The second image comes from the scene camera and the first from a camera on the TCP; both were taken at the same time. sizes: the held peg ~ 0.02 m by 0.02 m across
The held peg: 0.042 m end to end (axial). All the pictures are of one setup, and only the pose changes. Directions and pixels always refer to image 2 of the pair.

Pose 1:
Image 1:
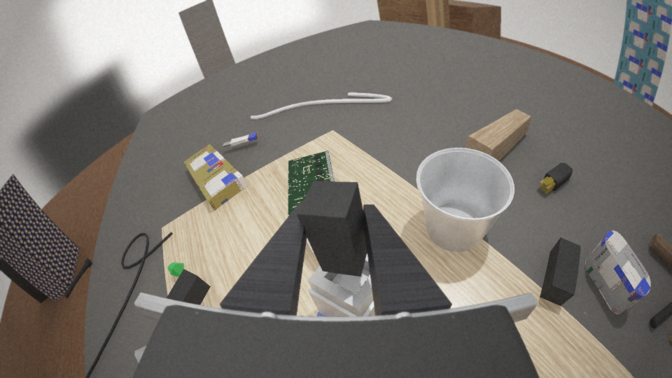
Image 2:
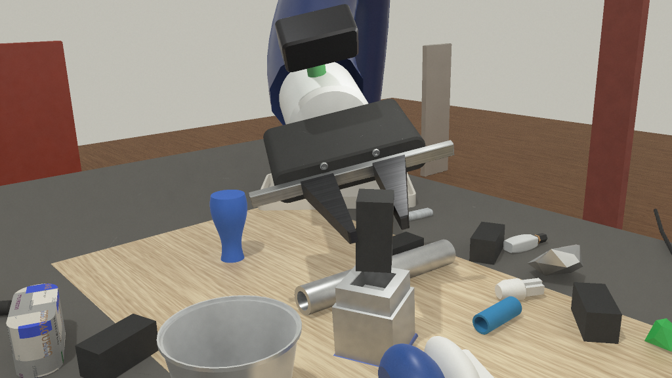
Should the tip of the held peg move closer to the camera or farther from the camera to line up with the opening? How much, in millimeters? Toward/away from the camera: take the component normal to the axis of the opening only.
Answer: 2 mm farther
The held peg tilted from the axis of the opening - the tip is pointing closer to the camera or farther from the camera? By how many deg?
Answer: 0.4° closer
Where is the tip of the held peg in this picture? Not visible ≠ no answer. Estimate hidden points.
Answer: [374, 263]
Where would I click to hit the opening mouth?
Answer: [373, 278]
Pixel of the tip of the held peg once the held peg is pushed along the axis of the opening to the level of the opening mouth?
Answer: [375, 280]
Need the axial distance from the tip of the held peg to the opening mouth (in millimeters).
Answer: 11

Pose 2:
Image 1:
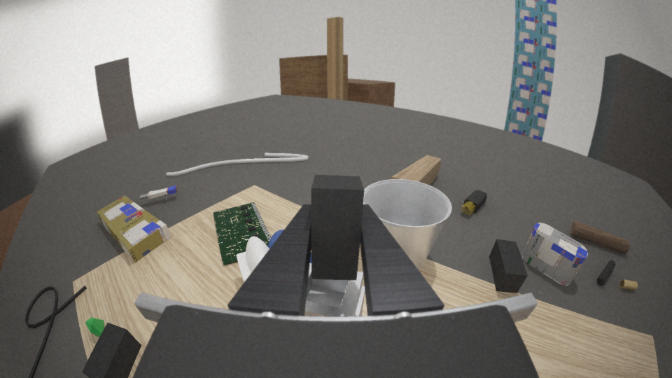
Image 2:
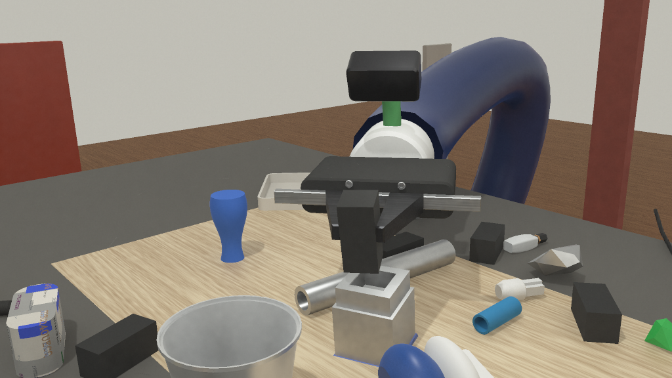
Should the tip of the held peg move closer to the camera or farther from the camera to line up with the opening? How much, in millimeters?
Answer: 2 mm farther
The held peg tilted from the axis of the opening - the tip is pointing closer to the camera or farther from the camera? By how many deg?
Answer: 5.4° farther
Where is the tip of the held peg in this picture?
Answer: [363, 263]
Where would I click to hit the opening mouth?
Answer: [373, 278]
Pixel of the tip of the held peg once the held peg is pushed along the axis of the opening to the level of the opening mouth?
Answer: [364, 281]
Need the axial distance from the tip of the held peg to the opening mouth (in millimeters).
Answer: 12

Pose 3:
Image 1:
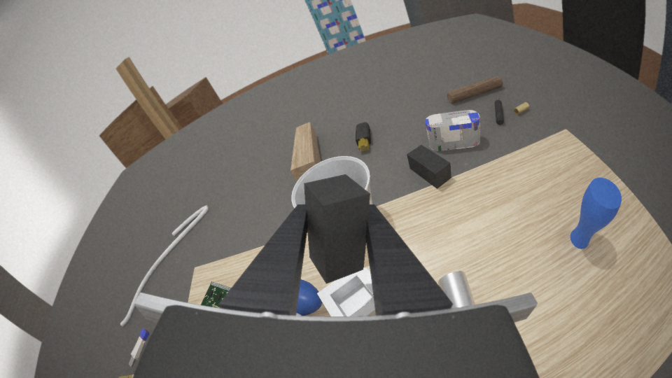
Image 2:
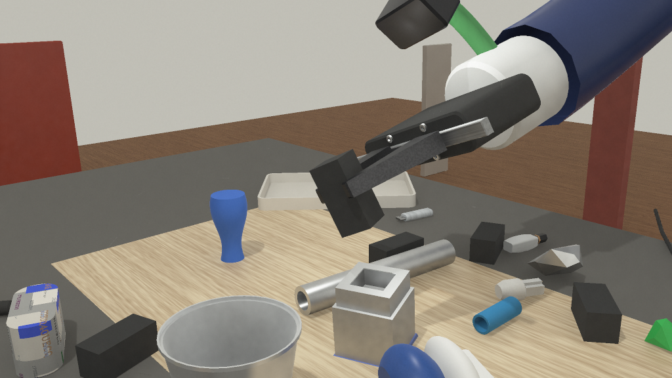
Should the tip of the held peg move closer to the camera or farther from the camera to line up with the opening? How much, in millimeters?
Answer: 2 mm closer
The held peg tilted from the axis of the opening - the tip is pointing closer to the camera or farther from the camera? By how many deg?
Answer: 11.7° closer
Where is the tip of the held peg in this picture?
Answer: [363, 226]
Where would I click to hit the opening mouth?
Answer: [373, 278]
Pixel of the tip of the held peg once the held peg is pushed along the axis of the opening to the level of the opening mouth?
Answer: [365, 277]
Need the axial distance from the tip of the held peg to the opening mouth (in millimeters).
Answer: 33
